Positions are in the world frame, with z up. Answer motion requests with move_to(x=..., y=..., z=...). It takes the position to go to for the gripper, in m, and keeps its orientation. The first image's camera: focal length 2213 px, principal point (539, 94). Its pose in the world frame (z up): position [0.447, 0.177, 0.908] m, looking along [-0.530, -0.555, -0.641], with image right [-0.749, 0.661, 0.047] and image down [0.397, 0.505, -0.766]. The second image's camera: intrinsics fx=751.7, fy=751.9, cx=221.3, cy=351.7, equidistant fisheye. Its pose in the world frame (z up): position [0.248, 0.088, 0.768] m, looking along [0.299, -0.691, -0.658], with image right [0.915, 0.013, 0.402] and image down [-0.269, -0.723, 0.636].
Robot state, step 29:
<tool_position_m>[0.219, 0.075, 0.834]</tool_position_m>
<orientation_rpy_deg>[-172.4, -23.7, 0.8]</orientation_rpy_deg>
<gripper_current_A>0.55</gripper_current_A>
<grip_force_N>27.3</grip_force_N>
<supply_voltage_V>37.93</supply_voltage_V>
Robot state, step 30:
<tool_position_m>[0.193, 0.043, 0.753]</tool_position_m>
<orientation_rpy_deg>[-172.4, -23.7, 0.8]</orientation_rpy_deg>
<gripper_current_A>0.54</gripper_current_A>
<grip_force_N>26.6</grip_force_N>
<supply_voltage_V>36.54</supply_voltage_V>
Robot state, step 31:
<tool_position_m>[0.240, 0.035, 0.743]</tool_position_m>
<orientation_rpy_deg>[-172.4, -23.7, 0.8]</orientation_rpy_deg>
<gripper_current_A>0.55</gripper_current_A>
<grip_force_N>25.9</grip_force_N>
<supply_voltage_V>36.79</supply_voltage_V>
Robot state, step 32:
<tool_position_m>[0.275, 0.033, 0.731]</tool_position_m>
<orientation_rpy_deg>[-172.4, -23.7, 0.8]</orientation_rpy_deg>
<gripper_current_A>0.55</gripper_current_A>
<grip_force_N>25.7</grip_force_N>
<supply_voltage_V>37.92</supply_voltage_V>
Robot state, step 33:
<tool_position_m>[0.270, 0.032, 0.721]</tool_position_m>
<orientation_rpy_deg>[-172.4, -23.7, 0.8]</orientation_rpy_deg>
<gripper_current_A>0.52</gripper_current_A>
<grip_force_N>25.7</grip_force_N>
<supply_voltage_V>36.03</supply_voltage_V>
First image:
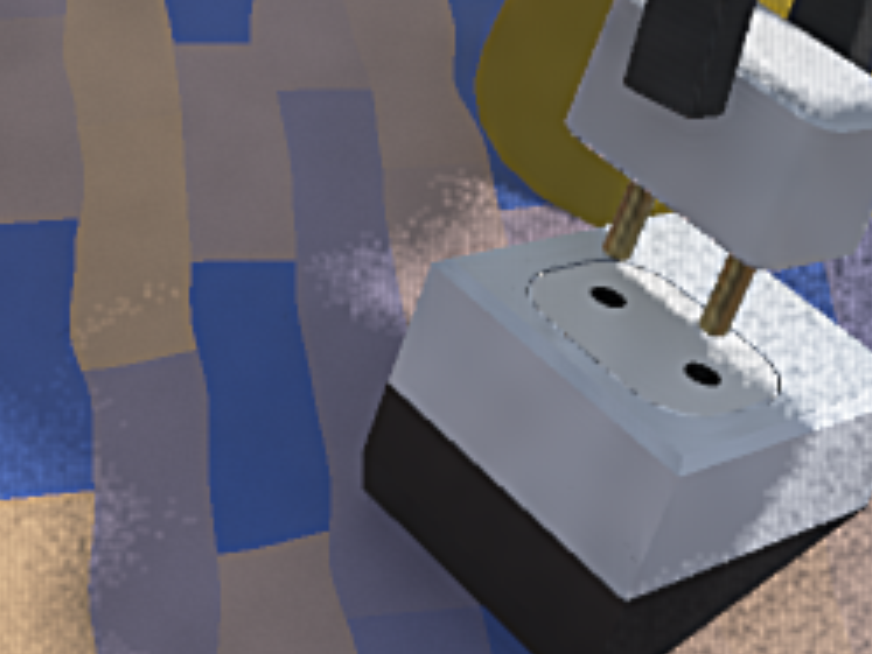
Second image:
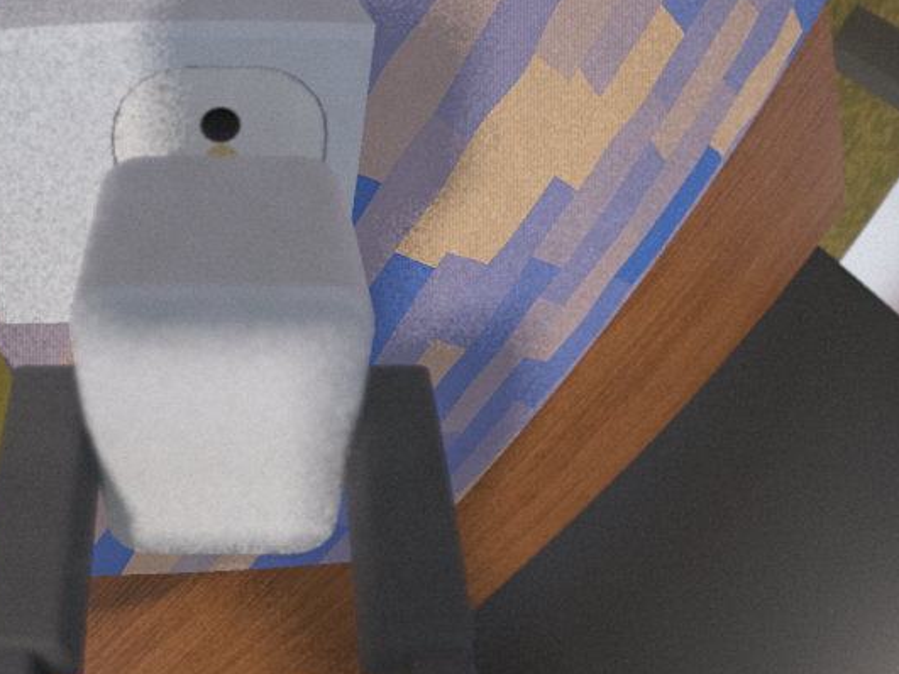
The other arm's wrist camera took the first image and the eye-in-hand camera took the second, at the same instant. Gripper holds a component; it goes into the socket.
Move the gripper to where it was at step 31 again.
move_to(x=0.240, y=0.035, z=0.743)
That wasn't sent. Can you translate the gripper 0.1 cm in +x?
move_to(x=0.271, y=0.032, z=0.721)
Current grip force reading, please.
25.7 N
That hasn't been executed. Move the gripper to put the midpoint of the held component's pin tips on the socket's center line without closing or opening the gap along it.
move_to(x=0.270, y=0.033, z=0.721)
